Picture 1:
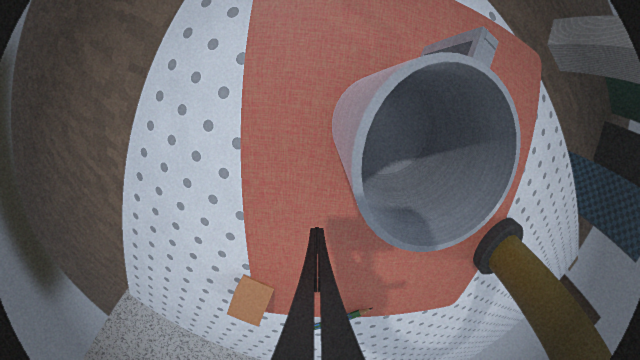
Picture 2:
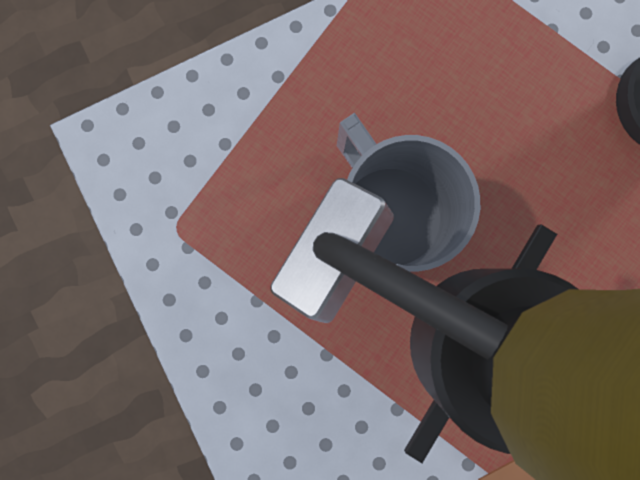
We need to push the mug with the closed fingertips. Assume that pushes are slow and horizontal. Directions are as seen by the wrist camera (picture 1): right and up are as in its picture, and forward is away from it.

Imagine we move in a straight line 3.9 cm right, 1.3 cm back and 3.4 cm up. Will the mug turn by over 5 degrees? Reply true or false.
false
